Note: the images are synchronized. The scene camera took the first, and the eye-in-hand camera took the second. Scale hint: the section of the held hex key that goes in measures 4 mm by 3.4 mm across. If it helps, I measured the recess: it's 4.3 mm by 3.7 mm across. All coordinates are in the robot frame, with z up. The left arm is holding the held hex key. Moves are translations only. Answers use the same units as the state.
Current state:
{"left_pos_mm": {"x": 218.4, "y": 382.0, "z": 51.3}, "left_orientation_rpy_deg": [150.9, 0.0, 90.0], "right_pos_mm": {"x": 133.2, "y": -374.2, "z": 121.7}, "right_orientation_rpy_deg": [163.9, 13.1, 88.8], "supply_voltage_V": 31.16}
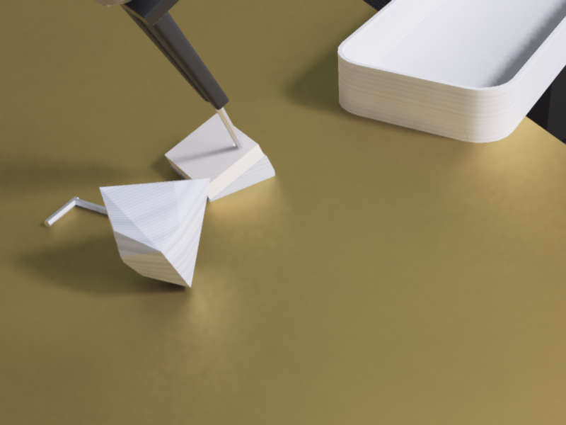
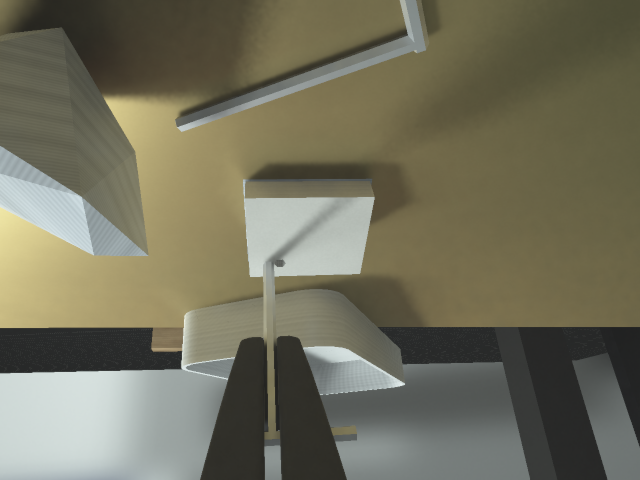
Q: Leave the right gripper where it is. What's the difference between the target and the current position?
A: {"x": 0.0, "y": 0.0, "z": 0.0}
